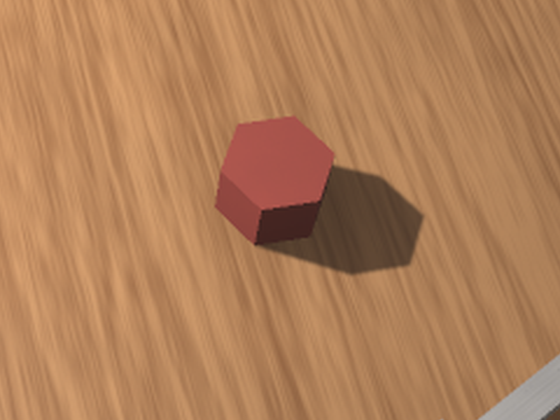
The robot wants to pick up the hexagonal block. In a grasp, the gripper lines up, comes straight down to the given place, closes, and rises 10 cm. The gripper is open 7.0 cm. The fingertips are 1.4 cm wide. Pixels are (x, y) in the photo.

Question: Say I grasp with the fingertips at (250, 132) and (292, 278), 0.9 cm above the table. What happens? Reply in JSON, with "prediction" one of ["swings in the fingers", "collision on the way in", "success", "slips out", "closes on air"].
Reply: {"prediction": "success"}
